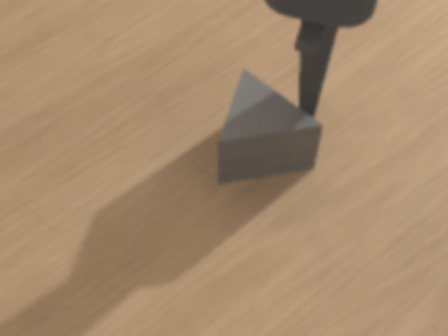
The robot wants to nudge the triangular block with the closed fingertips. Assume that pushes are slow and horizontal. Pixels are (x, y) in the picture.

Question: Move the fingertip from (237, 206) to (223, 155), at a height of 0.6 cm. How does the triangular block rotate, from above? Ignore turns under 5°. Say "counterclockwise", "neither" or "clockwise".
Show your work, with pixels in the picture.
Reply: In the picture, it goes mostly up.
The center of mass is at (259, 134). Projected to the push's height, it's at (257, 149).
The push's line passes left of the center of mass.
Pushing up, left of the center of mass, turns it clockwise.
Answer: clockwise
